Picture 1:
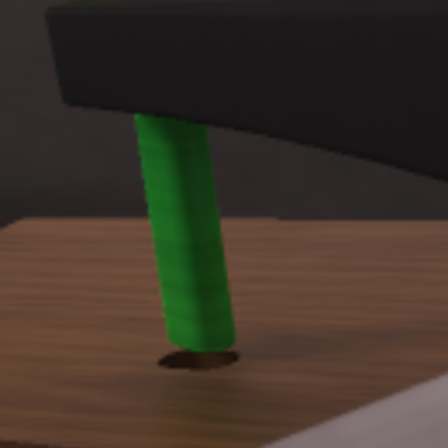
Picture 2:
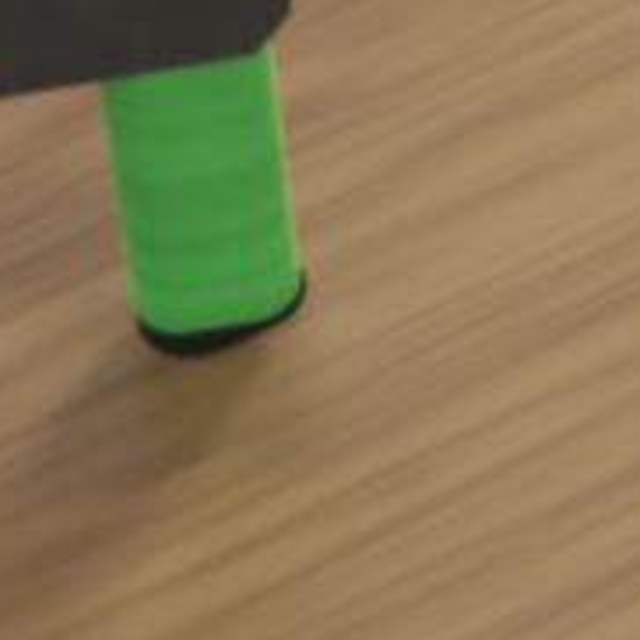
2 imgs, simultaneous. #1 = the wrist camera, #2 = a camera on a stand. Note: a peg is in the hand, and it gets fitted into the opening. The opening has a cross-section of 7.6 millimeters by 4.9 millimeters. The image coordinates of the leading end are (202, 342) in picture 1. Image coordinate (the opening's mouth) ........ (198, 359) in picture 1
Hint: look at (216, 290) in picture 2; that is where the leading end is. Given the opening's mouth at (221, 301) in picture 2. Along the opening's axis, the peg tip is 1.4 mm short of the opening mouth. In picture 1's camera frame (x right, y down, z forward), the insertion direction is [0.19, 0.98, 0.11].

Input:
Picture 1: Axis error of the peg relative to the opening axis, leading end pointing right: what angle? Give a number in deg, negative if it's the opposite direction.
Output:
-2
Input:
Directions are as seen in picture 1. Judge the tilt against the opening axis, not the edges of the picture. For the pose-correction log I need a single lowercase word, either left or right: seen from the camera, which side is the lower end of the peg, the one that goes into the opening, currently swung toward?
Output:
left
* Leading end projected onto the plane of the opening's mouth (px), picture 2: (218, 312)
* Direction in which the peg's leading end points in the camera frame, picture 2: [0.00, 0.70, 0.72]
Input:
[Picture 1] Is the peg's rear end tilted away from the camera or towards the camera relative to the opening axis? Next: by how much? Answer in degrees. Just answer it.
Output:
1° towards
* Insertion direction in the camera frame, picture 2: [-0.03, 0.71, 0.70]
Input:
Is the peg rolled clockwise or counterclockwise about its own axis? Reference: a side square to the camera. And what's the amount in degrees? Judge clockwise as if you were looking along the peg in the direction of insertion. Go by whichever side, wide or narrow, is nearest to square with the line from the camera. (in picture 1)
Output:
33° counterclockwise
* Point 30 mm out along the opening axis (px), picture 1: (138, 22)
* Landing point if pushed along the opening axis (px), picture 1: (205, 357)
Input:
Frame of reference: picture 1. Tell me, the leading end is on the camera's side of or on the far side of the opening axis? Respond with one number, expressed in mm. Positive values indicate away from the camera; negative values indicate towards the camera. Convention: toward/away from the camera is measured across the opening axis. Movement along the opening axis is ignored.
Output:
0.2
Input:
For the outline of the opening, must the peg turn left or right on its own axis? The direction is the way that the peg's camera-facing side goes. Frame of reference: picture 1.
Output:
Right
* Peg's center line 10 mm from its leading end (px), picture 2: (194, 132)
